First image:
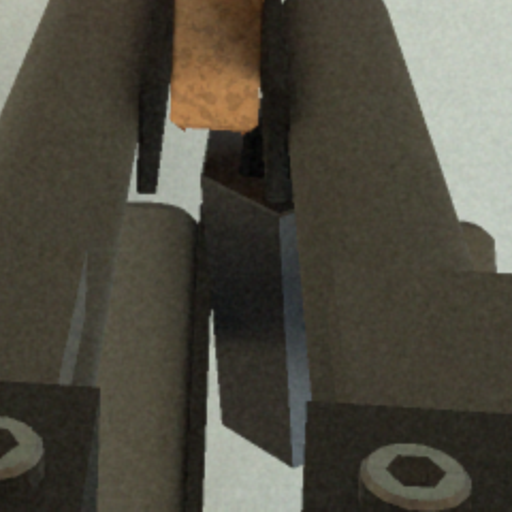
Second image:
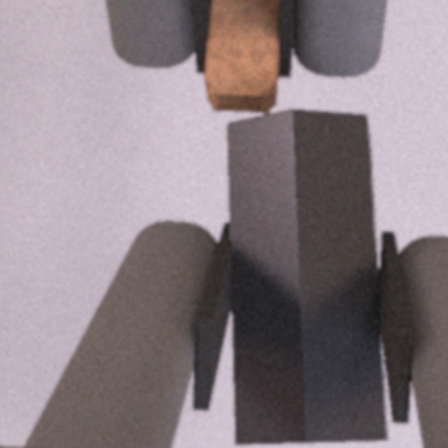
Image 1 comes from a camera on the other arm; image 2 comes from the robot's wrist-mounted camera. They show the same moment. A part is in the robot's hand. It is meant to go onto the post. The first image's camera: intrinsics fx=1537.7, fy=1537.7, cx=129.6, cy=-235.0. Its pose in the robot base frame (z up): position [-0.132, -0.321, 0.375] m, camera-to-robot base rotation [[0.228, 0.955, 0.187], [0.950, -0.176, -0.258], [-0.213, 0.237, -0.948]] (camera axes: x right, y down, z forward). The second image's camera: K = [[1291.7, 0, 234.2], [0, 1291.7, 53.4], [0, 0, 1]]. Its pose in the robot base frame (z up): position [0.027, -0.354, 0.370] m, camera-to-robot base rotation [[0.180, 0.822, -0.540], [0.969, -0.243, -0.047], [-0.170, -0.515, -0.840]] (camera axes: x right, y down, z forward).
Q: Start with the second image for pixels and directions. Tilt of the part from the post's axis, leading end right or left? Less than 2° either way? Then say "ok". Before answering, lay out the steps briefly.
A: Leading end at x=300, y=127
30 mm back along its center line: x=310, y=360
If it were straight, that would be at x=288, y=355
The difference has a component of 23.2 px right
At about 8.09 px/mm, that's 23.2 / 8.09 = 2.9 mm
Its back end leans asin(2.9 / 30) = 6° that way, so its leading end points left
=> Left
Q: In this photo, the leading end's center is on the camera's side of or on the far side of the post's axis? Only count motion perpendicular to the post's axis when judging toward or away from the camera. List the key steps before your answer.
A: The second image: leading end at x=300, y=127, post at x=240, y=103
The first image: leading end at x=286, y=147, post at x=214, y=114
Let g be the gap along the axis, d the offset away from the second image's camera, and s the offset to the right in the second image
s ≈ 8.1 mm
In the second image it looks 2.6 mm out along the axis: 0.93 g + 0.38 d - 0.01 s = 2.6
In the first image it looks 3.2 mm out along the axis: 0.84 g - 0.55 d - 0.02 s = 3.2
Solving: g = 3.3 mm, d = -1.1 mm
=> Camera's side
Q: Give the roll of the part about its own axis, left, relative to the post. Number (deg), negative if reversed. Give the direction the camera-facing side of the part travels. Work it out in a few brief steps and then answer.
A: Across its leading end, its midline runs from x=232, y=131 to x=368, y=123
Matched to the post, that would run from x=231, y=129 to x=368, y=124
So it's rolled about 6° left
=> +6
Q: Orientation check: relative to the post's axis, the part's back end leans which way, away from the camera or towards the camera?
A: Away
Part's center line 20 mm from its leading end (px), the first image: x=293, y=277
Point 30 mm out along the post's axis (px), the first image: x=205, y=332
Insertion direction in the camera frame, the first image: [0.01, -0.94, -0.35]
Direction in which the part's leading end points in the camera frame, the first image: [-0.09, -0.88, -0.47]
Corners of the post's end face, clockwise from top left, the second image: x=209, y=90, x=268, y=93, x=269, y=115, x=212, y=112
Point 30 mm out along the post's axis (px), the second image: x=223, y=326
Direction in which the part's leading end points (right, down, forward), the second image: [-0.03, -0.96, 0.29]
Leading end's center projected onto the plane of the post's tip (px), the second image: x=301, y=104
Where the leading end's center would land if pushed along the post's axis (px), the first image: x=288, y=122
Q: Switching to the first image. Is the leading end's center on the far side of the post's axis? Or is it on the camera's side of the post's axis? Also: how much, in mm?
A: 0.6 mm to the camera's side
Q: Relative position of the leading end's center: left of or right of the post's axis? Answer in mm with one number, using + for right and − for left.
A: +8.2
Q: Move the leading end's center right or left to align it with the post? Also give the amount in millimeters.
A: 8.2 mm left
